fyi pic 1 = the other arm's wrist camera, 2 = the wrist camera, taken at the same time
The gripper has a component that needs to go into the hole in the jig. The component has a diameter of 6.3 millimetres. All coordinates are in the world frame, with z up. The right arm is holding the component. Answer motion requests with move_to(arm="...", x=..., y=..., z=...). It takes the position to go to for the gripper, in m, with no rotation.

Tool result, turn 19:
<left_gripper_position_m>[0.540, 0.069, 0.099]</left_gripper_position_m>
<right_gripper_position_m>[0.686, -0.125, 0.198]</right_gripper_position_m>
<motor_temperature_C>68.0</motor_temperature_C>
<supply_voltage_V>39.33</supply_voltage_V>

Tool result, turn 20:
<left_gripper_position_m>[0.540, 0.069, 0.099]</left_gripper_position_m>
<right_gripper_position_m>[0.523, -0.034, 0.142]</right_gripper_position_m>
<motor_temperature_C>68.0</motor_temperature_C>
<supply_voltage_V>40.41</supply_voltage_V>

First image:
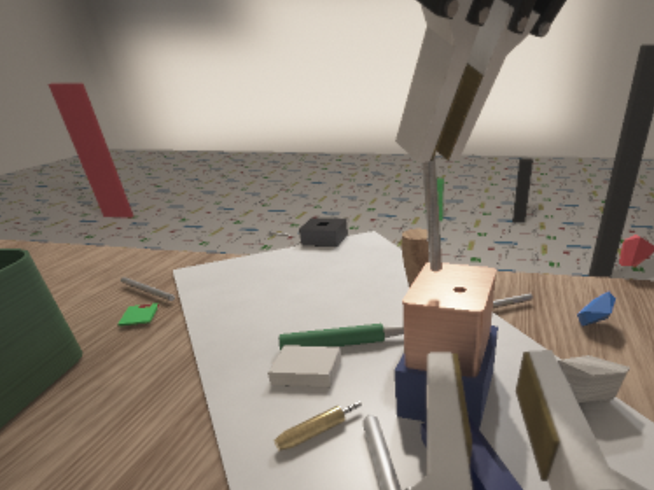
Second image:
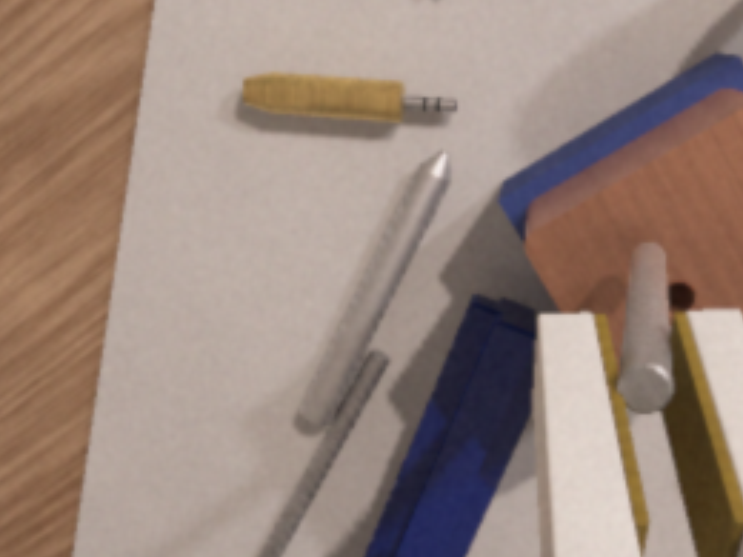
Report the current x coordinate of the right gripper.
0.523
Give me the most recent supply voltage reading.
40.41 V
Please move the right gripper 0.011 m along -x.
move_to(arm="right", x=0.512, y=-0.034, z=0.142)
